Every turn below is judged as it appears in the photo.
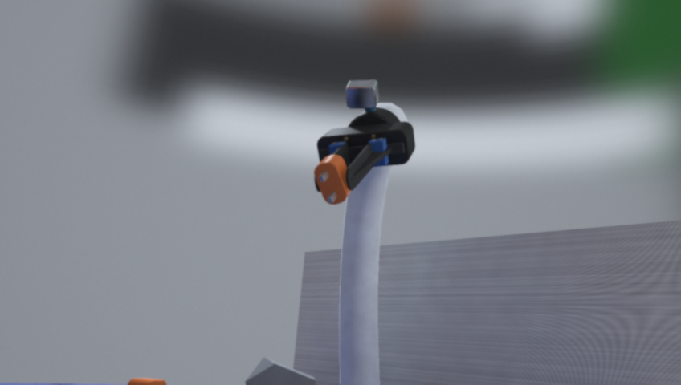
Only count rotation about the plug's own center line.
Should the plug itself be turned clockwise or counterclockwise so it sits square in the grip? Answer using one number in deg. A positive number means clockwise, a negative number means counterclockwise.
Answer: 12
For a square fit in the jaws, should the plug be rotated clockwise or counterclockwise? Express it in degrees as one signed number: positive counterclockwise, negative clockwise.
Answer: -12
